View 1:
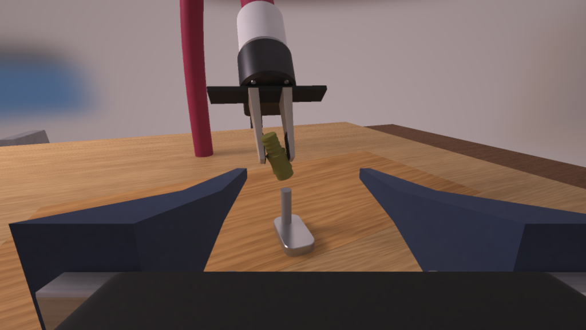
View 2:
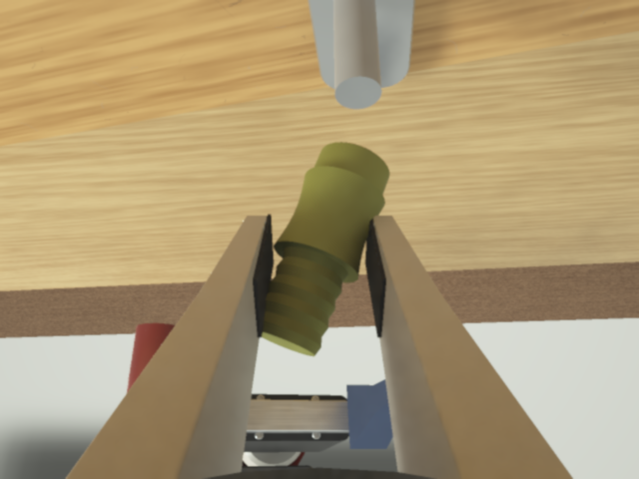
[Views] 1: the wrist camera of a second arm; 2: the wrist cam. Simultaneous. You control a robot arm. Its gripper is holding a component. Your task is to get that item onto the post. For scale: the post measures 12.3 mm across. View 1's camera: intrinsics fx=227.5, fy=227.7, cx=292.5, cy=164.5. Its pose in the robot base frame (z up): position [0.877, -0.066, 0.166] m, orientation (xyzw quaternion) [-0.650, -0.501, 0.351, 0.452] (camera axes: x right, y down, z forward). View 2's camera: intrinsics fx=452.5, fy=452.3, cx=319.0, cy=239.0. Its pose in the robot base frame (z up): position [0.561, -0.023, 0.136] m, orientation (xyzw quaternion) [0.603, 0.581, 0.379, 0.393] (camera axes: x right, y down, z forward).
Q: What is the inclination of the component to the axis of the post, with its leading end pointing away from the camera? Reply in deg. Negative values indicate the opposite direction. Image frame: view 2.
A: 0

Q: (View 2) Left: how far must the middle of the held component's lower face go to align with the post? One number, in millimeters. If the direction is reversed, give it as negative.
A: -2

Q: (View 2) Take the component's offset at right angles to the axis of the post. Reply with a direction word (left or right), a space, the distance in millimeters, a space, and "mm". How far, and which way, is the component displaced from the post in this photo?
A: left 2 mm

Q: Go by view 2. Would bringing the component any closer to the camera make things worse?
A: No

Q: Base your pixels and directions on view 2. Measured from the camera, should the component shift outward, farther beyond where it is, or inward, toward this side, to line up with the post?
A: Inward

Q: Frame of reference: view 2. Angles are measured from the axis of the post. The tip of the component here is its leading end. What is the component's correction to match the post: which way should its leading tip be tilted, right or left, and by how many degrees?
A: Left, 21 degrees

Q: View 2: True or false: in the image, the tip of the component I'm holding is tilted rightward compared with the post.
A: True

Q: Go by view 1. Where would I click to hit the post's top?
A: (285, 189)

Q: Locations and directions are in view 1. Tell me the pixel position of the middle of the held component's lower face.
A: (285, 175)

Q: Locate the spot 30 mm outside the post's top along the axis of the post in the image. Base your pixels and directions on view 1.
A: (285, 164)

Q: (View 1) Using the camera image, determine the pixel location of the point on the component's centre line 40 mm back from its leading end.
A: (271, 142)

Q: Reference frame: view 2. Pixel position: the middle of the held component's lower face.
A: (355, 164)

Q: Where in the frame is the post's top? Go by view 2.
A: (358, 93)

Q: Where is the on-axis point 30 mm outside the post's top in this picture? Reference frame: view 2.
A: (362, 193)

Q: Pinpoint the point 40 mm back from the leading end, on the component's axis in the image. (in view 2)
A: (297, 309)

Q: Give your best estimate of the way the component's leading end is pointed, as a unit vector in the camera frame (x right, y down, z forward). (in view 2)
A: [0.35, -0.87, 0.34]

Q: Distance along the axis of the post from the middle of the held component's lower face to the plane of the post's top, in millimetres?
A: 19 mm

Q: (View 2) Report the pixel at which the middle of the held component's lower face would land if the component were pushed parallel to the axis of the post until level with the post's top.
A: (352, 105)

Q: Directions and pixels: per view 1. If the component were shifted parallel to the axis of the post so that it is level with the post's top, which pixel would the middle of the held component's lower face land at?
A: (285, 191)

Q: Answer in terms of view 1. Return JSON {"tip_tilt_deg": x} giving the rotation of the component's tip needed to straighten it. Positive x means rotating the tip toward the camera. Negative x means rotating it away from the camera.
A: {"tip_tilt_deg": 6}
